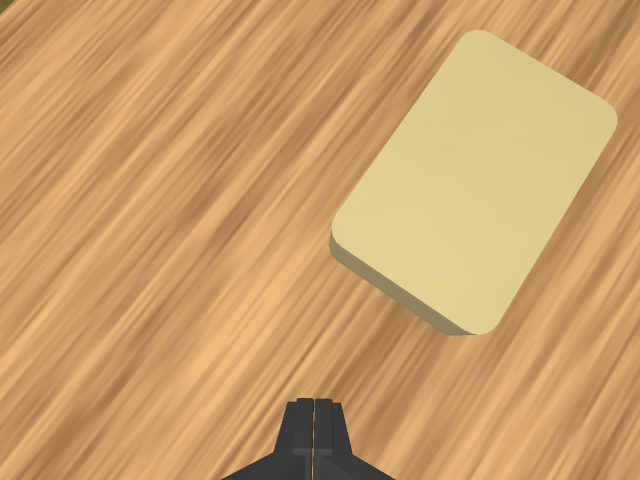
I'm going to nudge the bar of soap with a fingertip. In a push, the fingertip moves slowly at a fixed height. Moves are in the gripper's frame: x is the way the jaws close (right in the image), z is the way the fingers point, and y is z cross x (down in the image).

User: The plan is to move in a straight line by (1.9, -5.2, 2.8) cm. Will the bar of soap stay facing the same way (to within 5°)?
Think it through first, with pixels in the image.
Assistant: The push goes from (313, 420) to (382, 212).
In the image, it goes mostly up.
The center of mass is at (465, 184). Projected to the push's height, it's at (471, 178).
The push's line passes left of the center of mass.
Pushing up, left of the center of mass, turns it clockwise.
Answer: No.
